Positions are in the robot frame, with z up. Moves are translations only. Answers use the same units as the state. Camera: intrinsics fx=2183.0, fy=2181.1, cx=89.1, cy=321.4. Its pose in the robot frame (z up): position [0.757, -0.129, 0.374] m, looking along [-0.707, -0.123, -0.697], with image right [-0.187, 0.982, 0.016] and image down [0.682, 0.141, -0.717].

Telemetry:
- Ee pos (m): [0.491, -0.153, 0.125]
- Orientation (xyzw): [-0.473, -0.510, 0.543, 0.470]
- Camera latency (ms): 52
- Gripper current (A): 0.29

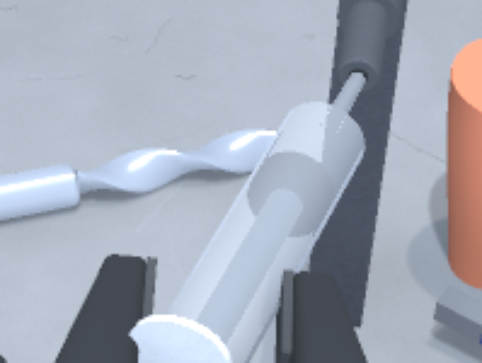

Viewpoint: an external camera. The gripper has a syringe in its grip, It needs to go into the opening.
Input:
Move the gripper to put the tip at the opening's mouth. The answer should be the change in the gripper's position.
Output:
[-0.002, 0.000, -0.001]
